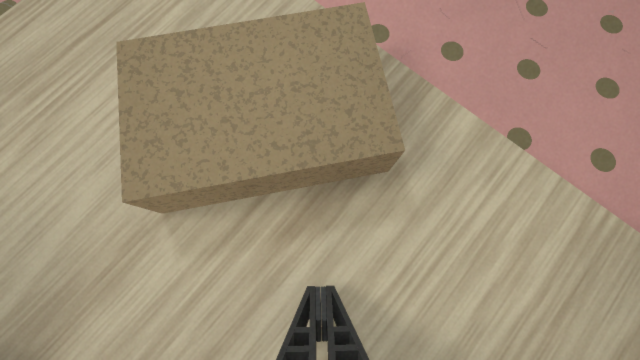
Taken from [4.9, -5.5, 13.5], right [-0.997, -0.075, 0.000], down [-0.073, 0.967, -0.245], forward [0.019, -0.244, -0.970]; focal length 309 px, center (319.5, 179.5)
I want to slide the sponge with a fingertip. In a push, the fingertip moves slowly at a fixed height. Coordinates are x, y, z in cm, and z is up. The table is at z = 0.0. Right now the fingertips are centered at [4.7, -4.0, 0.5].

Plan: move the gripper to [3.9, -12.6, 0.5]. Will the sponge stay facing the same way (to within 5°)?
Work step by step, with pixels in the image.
The push goes from [320, 297] to [351, 102].
In the image, it goes mostly up.
The center of mass is at [260, 110]. Projected to the push's height, it's at [264, 120].
The push's line passes right of the center of mass.
Pushing up, right of the center of mass, turns it counterclockwise.
Answer: No

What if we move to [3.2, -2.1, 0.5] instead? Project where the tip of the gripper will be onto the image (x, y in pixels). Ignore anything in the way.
[356, 352]

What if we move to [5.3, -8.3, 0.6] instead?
[315, 190]

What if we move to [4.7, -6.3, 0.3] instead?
[324, 238]

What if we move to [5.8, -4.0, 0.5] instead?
[294, 294]

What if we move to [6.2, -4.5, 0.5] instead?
[285, 281]
